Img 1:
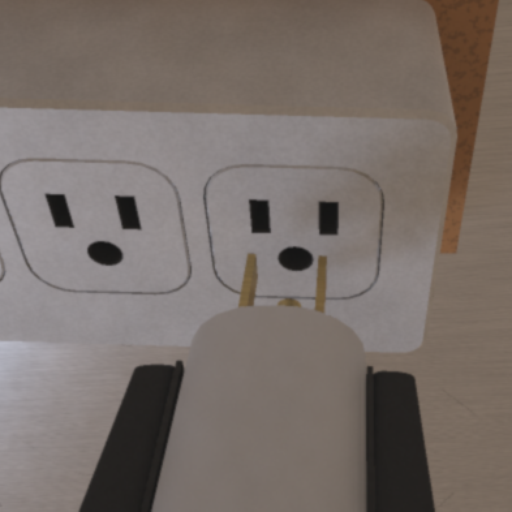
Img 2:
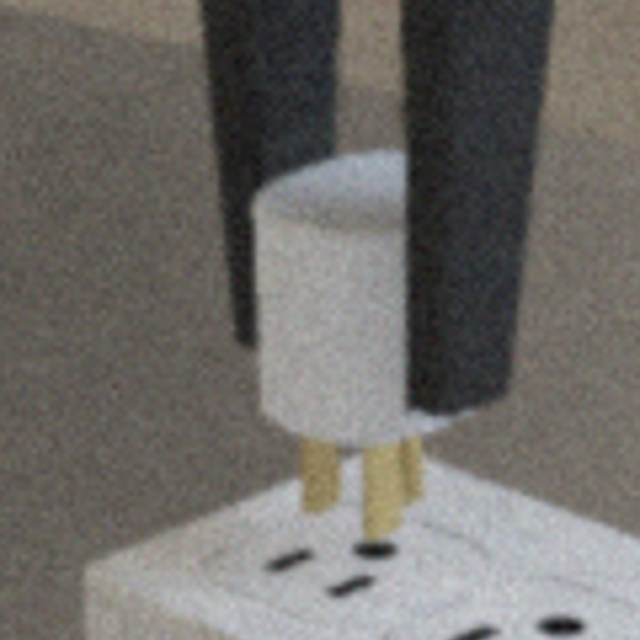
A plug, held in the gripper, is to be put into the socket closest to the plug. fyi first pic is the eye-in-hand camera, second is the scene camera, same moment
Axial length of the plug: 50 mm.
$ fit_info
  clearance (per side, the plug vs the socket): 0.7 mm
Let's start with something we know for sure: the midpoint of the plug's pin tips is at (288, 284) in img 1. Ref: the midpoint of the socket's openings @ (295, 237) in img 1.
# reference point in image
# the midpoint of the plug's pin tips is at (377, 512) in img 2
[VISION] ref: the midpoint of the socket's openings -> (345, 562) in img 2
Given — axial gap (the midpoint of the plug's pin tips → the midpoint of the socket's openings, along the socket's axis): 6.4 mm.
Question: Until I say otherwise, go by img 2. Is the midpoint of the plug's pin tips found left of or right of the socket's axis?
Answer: Right
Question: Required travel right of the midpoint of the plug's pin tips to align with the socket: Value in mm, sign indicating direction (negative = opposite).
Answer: -4.8
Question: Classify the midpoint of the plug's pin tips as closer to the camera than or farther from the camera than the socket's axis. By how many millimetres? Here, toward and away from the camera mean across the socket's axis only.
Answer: 3.4 mm farther
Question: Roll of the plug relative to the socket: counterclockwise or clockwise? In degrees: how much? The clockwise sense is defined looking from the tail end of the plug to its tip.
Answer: 0°
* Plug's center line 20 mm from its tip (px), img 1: (278, 378)
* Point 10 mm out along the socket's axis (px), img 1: (290, 277)
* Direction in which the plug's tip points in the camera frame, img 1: [0.02, -0.60, 0.80]
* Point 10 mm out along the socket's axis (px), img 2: (344, 500)
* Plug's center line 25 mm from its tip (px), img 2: (374, 354)
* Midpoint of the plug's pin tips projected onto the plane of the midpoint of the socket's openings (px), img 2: (378, 551)
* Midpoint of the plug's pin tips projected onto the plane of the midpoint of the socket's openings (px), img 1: (291, 258)
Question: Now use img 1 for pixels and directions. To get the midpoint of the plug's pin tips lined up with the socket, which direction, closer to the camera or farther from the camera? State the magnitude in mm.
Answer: 5.9 mm closer
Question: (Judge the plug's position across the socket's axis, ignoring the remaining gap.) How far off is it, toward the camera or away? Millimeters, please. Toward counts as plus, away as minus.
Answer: -5.9 mm
